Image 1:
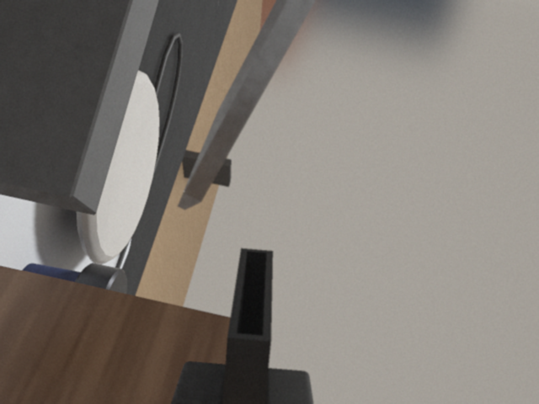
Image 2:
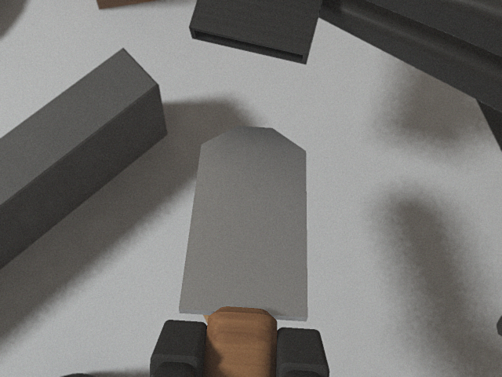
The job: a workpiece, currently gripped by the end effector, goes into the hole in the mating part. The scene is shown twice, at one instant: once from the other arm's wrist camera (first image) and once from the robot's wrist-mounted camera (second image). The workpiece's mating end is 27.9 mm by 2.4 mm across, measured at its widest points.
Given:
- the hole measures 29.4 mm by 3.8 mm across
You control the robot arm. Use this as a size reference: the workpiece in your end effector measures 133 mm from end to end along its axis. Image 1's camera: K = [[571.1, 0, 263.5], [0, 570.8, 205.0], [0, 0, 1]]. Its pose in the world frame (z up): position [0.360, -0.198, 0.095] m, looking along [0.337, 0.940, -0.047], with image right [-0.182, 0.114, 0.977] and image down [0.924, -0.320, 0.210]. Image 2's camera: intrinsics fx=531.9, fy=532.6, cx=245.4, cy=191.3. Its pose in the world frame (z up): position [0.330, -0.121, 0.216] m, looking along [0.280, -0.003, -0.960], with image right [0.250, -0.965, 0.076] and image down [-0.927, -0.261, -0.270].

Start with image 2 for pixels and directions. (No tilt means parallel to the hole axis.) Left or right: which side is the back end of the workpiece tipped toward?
Right

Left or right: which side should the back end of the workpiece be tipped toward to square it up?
Left

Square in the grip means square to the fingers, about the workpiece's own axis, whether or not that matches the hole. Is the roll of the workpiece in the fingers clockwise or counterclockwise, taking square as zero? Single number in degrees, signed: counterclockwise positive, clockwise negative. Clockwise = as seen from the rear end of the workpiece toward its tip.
0
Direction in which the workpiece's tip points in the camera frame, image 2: [0.06, -0.82, 0.58]
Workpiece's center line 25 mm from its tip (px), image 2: [250, 203]
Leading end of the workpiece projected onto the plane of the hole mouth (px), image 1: [183, 299]
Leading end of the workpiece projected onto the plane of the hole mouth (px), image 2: [271, 69]
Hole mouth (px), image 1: [253, 287]
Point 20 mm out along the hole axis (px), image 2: [228, 116]
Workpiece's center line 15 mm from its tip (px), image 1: [233, 108]

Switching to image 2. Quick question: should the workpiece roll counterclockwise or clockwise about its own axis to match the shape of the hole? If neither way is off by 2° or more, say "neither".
neither
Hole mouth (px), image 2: [248, 46]
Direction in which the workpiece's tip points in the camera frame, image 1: [-0.47, 0.74, 0.48]

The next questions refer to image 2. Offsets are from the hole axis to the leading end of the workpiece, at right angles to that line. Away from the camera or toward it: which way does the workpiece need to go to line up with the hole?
toward
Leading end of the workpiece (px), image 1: [187, 191]

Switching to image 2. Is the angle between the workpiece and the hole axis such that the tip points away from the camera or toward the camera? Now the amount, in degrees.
Away, 26°
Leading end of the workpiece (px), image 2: [254, 128]
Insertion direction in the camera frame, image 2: [0.26, -0.95, 0.18]
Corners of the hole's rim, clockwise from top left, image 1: [246, 251], [266, 252], [262, 335], [236, 333]
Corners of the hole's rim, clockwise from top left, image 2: [193, 30], [303, 55], [302, 61], [195, 37]

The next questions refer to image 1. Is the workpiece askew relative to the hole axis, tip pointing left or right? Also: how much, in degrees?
Left, 23°

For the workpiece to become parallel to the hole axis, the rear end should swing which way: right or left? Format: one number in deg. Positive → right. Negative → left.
-23
